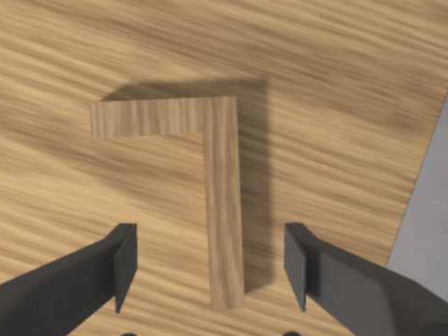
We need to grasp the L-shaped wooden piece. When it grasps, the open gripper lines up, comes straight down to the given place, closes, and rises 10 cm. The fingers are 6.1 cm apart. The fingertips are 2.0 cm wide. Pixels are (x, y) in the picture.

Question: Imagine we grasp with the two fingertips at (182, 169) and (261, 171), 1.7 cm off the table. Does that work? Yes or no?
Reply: Yes
